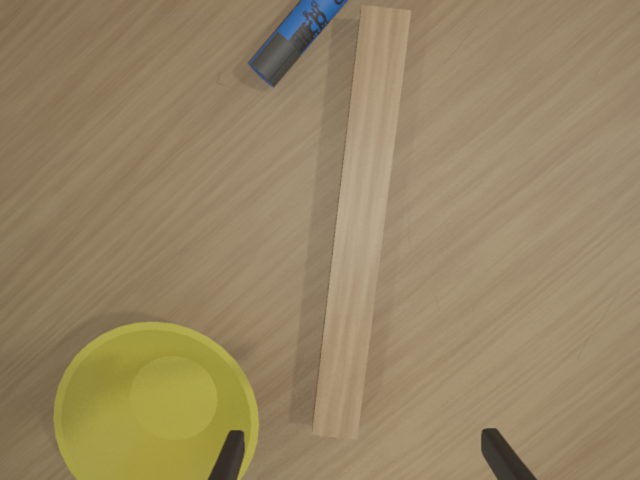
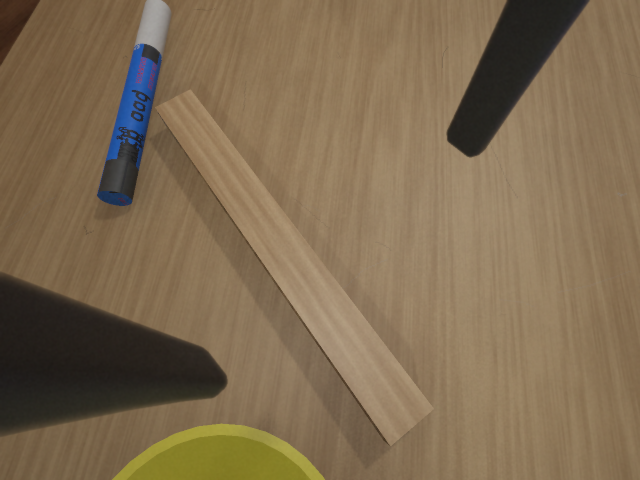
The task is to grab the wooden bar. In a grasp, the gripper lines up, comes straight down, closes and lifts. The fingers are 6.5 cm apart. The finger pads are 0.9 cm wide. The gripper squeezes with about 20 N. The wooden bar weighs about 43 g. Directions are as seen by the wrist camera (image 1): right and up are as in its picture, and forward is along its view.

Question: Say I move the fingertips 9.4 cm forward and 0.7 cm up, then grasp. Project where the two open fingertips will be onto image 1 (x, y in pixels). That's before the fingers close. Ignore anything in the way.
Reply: (277, 341) and (412, 340)

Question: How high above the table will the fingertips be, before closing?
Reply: 1.2 cm

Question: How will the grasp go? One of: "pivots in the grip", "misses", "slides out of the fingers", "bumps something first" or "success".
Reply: success

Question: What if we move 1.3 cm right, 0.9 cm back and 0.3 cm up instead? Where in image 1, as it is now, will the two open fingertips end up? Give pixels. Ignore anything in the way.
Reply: (291, 447) and (545, 445)

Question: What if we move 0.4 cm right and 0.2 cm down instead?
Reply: (257, 450) and (494, 449)

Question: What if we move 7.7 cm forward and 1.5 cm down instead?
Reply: (273, 400) and (420, 399)

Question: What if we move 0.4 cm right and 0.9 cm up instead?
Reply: (258, 410) and (495, 408)

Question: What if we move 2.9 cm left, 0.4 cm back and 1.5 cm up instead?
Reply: (132, 391) and (375, 389)

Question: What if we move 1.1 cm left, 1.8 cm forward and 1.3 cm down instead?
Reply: (218, 456) and (424, 455)

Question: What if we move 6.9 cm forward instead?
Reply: (271, 370) and (423, 369)

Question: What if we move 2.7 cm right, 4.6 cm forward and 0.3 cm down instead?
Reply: (337, 396) and (510, 394)
